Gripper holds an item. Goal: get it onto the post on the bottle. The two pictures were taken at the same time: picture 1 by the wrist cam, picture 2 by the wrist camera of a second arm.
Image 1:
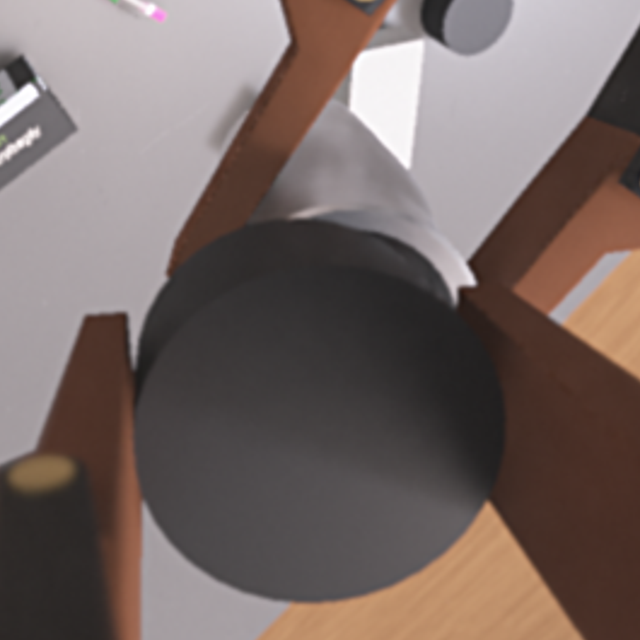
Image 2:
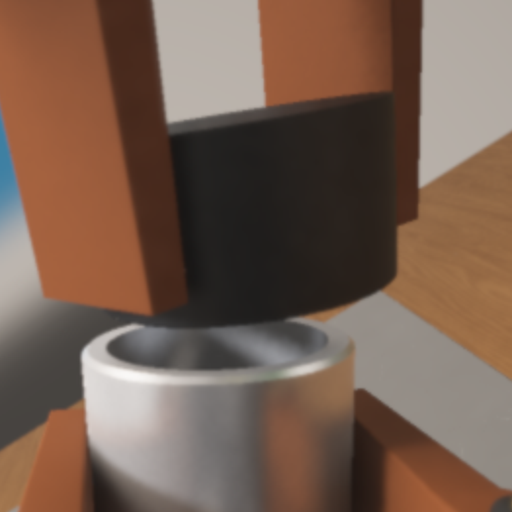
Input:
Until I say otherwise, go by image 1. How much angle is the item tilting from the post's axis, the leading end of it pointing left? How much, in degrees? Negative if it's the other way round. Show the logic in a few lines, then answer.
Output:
Leading end at (289, 368)
20 mm back along its center line: (316, 439)
If it were straight, that would be at (298, 439)
The difference has a component of 17.9 px right
At about 9.73 px/mm, that's 17.9 / 9.73 = 1.8 mm
Its back end leans asin(1.8 / 20) = 5° that way, so its leading end points left
=> 5
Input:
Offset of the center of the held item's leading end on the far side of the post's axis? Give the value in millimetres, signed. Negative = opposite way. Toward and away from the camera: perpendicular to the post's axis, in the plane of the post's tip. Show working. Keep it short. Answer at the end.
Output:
Image 1: leading end at (289, 368), post at (345, 335)
Image 2: leading end at (242, 285), post at (214, 340)
Let g be the gap along the axis, d the offset away from image 1's camera, and s the offset to the right in image 1
s ≈ -7.7 mm
In image 1 it looks 2.0 mm out along the axis: 0.35 g + 0.93 d + 0.08 s = 2.0
In image 2 it looks 7.2 mm out along the axis: 0.97 g + 0.14 d - 0.19 s = 7.2
Solving: g = 5.8 mm, d = 0.6 mm
=> 0.6
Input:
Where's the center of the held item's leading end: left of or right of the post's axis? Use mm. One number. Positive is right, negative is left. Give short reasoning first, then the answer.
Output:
Leading end at (289, 368), post at (345, 335)
Gap along the axis ≈ 5.7 mm
Pushed straight on, it lands at (287, 352)
Its miss has a component of 60.6 px left
Scale that way ≈ 7.9 px/mm
Offset = 60.6 / 7.9 = 7.7 mm
=> -7.7
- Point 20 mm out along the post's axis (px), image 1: (364, 397)
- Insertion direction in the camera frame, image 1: [0.10, -0.31, 0.94]
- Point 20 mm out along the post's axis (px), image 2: (209, 178)
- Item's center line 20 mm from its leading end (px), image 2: (228, 127)
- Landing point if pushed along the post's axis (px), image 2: (243, 327)
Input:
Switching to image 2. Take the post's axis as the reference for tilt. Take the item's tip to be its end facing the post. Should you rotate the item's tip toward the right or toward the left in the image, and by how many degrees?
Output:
Toward the left, 4°
